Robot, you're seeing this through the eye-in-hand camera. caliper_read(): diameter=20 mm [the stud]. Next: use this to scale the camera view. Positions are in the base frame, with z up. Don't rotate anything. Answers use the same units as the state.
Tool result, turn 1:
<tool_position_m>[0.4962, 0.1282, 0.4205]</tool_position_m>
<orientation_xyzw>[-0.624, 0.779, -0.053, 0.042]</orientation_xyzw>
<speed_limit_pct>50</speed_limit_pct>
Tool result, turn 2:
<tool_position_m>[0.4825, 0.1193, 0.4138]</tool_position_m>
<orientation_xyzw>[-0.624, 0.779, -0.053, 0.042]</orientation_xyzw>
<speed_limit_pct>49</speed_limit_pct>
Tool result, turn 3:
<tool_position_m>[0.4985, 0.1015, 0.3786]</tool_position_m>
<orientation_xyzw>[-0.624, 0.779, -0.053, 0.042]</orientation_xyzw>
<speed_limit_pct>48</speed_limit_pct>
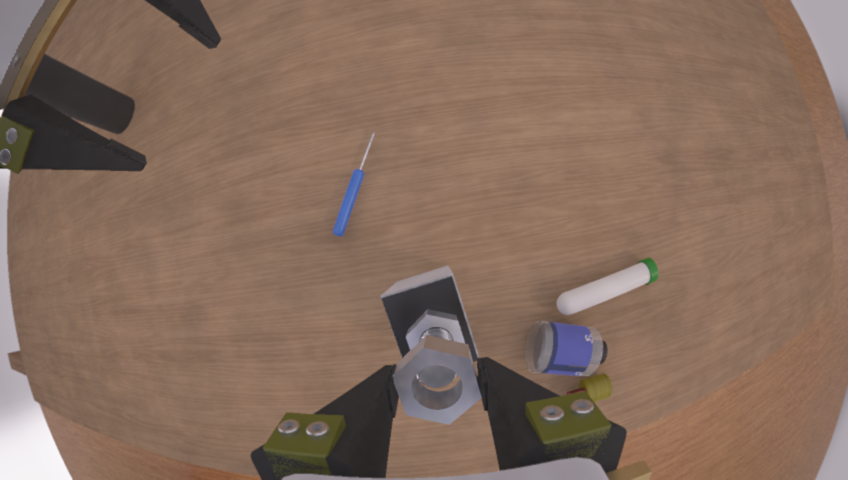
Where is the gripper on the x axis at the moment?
0.4985
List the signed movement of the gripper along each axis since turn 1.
[0.0023, -0.0267, -0.0419]
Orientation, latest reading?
[-0.624, 0.779, -0.053, 0.042]
